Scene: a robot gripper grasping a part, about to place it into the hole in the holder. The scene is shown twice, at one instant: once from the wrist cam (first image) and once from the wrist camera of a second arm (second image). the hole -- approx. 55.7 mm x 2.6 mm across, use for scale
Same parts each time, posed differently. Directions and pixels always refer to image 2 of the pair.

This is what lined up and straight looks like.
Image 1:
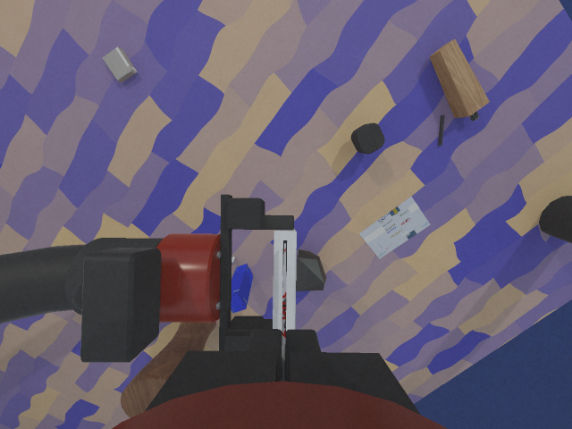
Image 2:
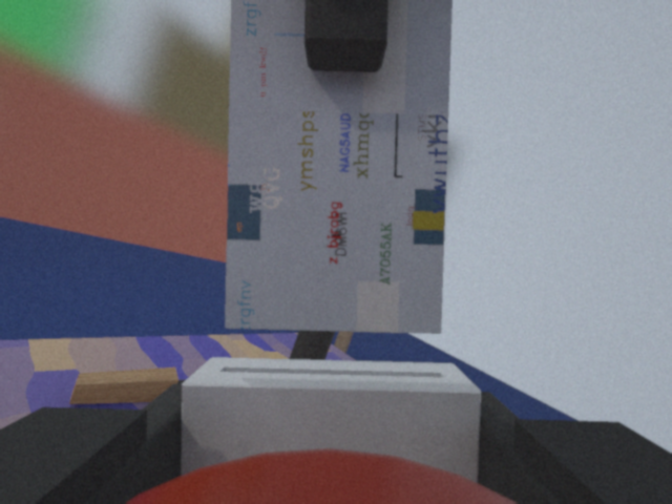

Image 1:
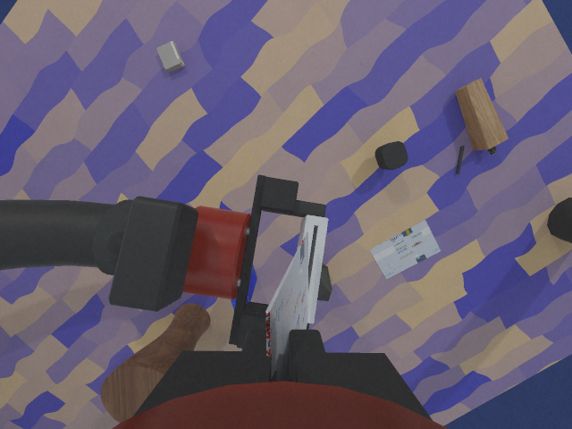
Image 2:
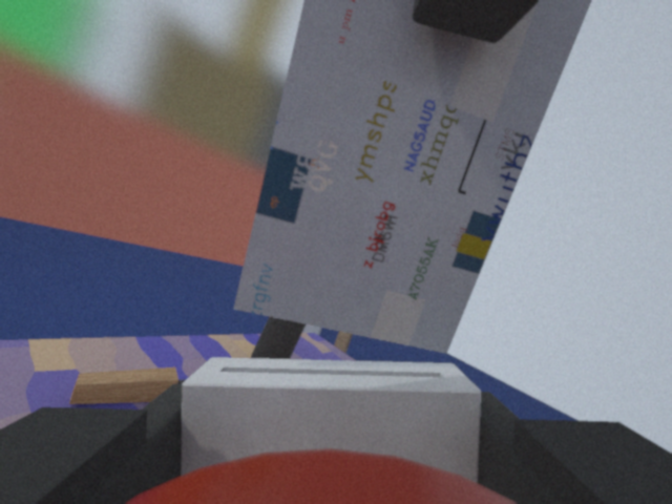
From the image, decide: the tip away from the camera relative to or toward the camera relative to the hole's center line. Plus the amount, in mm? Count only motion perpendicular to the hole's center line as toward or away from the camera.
2.3 mm toward

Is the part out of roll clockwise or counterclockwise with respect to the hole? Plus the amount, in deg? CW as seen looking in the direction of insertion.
8° counterclockwise

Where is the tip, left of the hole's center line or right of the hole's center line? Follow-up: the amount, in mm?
3.5 mm right
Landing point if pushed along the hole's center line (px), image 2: (346, 377)

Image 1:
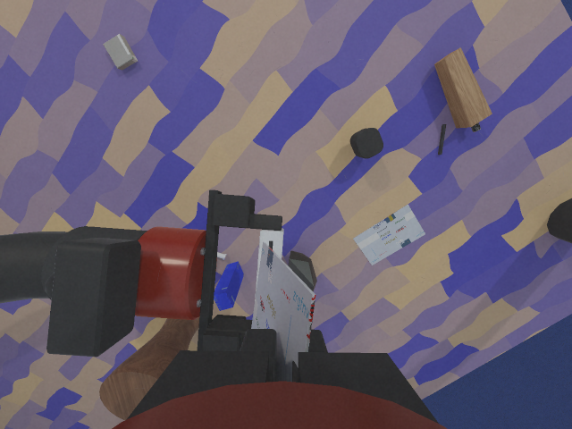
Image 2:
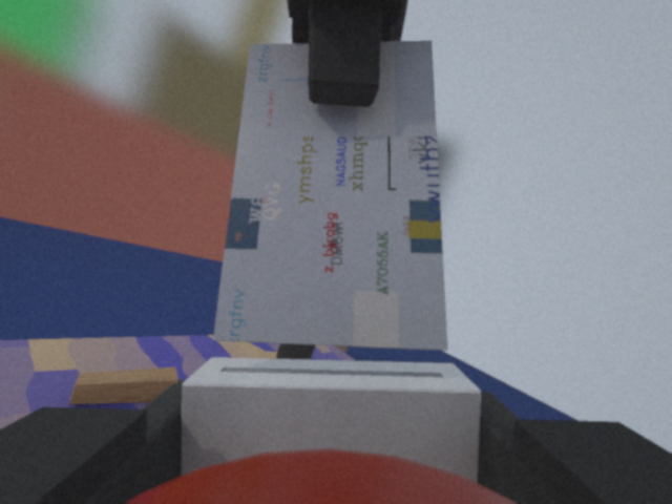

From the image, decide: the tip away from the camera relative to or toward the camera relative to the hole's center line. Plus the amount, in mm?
5.5 mm toward

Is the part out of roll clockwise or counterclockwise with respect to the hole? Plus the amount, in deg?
3° clockwise

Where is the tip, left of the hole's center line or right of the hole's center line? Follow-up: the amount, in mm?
1.2 mm left
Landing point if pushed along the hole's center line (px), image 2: (326, 383)

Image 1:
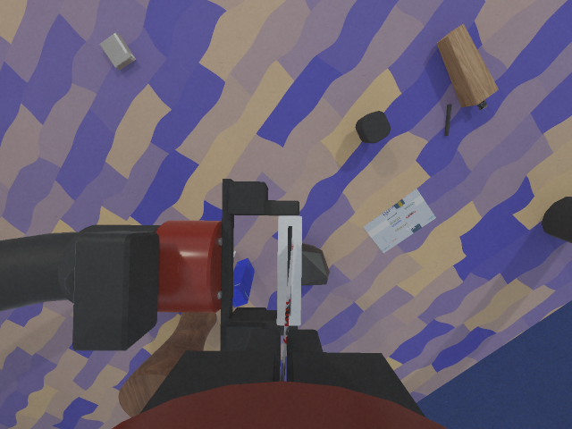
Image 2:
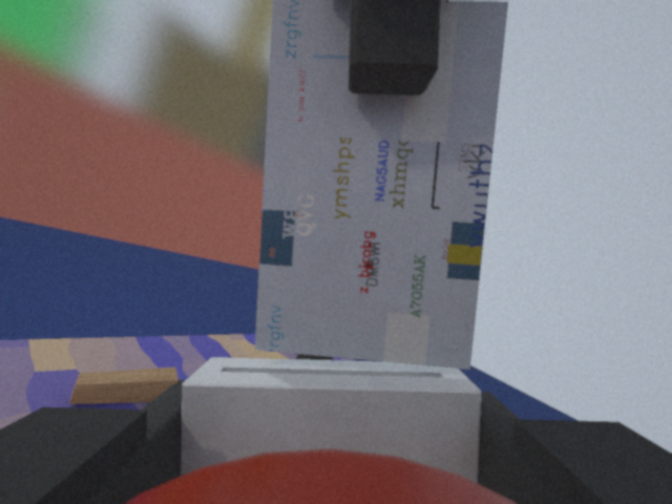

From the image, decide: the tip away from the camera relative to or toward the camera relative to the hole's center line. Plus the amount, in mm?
0.6 mm away

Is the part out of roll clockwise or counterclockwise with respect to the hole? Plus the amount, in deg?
3° clockwise

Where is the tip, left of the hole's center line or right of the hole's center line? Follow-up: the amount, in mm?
7.0 mm right
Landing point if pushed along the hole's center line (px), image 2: (359, 372)
